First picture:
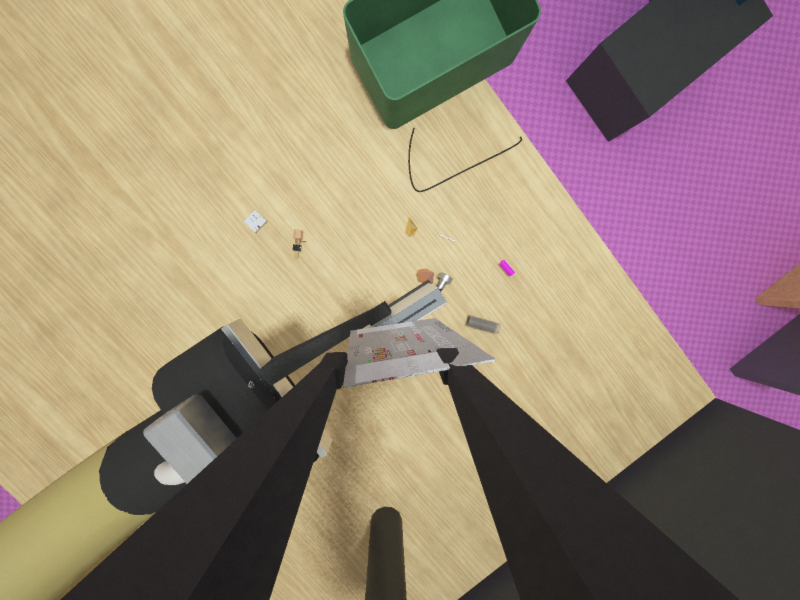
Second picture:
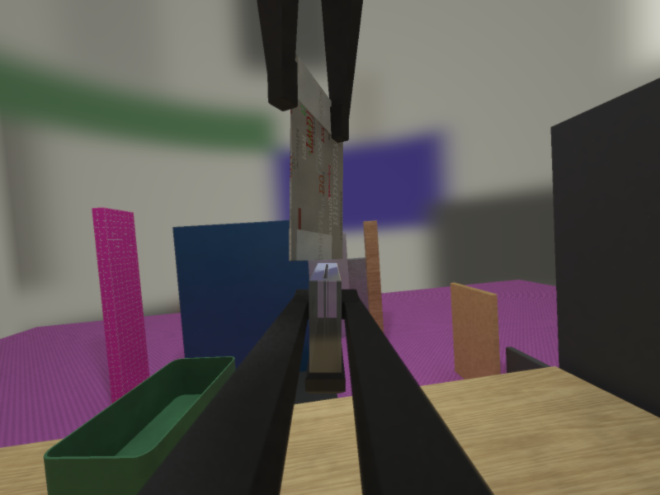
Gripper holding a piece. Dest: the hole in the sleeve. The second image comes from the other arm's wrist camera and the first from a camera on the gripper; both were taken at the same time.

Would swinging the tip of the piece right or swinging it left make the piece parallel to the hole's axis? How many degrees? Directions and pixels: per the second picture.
0°

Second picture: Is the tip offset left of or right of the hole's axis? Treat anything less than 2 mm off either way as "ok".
Left

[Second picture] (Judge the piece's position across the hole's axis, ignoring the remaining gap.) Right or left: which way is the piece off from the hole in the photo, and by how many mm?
Left, 2.6 mm

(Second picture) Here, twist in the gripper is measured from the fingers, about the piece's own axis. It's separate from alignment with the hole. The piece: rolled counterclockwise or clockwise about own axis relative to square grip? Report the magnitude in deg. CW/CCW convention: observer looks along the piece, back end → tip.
5° counterclockwise

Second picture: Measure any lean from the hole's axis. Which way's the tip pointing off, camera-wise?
Toward the camera.

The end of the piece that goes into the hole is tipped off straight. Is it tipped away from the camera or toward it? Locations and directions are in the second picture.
toward

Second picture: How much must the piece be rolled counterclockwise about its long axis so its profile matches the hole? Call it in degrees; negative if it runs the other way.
25

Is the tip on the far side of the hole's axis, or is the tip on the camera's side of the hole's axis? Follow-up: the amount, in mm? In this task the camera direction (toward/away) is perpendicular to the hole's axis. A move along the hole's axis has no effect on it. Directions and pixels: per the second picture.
3.9 mm to the camera's side

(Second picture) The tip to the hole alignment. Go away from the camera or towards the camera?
Away
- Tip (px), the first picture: (393, 324)
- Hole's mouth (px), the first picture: (400, 322)
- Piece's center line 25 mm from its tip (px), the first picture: (398, 333)
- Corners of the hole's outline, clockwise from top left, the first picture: (365, 343), (434, 299), (435, 301), (366, 345)
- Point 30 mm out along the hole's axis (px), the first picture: (404, 334)
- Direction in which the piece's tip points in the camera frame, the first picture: [-0.13, -0.11, 0.98]
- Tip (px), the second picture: (321, 259)
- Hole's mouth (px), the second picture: (326, 269)
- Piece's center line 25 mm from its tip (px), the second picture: (321, 209)
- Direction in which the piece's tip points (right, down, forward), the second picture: [0.00, 1.00, -0.03]
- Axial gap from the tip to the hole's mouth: 5.3 mm
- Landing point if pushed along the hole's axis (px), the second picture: (321, 270)
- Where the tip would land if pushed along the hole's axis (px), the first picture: (393, 322)
